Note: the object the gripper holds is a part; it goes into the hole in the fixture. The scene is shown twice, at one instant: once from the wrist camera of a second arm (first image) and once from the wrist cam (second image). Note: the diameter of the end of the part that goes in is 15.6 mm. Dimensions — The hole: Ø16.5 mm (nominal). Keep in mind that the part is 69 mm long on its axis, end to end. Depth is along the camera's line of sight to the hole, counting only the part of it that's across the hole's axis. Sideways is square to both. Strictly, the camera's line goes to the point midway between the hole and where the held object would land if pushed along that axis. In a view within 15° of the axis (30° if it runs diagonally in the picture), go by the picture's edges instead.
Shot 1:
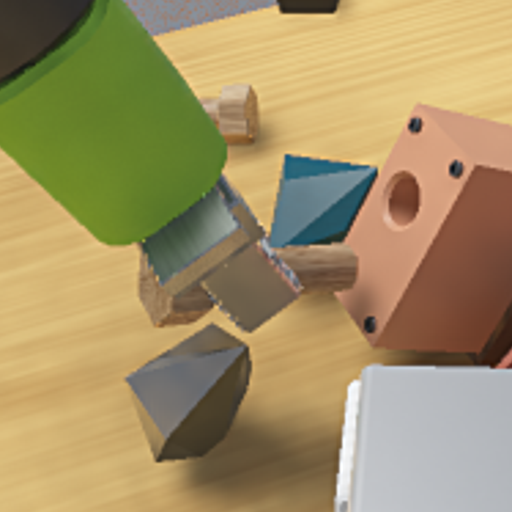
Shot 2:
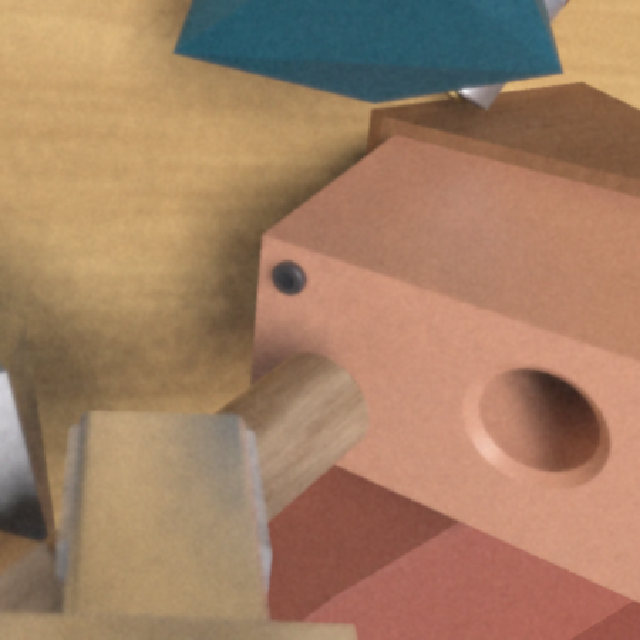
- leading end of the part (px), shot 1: (349, 266)
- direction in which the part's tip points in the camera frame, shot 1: [0.80, -0.04, 0.60]
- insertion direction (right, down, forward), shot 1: [0.78, 0.11, 0.62]
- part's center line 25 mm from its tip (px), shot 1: (284, 271)
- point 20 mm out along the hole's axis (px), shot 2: (482, 508)
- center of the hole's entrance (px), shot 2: (533, 427)
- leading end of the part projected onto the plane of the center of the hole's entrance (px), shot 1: (368, 268)
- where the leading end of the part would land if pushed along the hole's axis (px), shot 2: (355, 367)
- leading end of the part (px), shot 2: (331, 393)
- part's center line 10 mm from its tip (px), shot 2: (290, 426)
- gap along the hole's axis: 0.8 cm
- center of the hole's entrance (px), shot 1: (400, 201)
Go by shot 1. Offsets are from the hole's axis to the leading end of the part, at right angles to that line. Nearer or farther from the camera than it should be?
farther
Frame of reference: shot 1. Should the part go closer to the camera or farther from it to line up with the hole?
Closer
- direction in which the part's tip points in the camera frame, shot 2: [0.72, -0.37, 0.59]
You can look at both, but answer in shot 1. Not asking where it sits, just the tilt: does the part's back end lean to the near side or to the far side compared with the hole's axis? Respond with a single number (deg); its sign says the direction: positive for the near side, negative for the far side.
-1
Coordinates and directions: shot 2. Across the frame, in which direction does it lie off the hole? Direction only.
left
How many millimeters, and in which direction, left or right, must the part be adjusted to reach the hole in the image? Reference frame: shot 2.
24 mm, right
